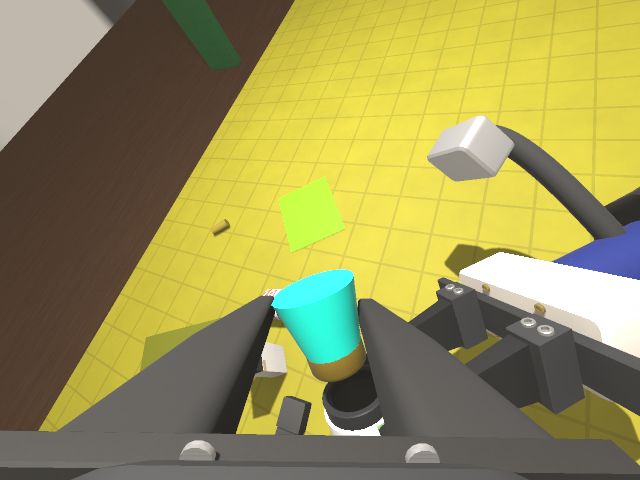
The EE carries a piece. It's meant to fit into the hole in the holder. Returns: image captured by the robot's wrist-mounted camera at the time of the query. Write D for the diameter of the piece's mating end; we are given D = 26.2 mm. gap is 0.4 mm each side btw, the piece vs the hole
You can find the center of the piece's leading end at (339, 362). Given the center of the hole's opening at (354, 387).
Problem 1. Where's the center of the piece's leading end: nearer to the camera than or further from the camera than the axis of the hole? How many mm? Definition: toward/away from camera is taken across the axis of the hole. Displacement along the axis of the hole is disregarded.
nearer, 8 mm

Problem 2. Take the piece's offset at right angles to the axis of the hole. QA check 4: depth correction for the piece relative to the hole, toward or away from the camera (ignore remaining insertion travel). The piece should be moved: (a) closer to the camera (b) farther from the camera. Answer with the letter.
b

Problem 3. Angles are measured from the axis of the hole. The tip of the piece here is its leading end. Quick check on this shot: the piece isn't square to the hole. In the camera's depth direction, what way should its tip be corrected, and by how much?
Away from the camera, 2°

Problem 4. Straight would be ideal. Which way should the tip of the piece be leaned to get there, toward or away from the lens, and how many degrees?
Away from the lens, 2°
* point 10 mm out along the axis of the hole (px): (347, 371)
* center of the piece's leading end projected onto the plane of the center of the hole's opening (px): (354, 401)
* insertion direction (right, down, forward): [0.33, 0.92, 0.21]
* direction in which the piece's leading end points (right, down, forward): [0.31, 0.93, 0.17]
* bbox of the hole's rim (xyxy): [329, 368, 380, 410]
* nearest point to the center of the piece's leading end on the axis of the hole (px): (340, 350)
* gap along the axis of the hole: 22 mm

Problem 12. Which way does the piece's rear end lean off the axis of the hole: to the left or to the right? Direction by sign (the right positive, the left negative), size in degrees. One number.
+1

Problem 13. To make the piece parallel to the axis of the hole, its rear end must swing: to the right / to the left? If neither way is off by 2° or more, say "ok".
ok
